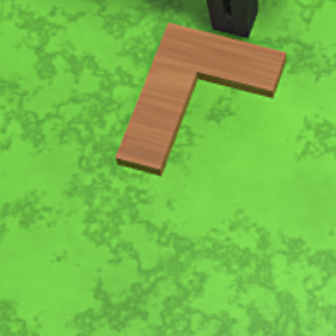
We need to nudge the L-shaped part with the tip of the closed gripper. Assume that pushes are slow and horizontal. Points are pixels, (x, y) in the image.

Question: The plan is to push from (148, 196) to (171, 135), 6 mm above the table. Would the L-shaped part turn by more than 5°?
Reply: No.
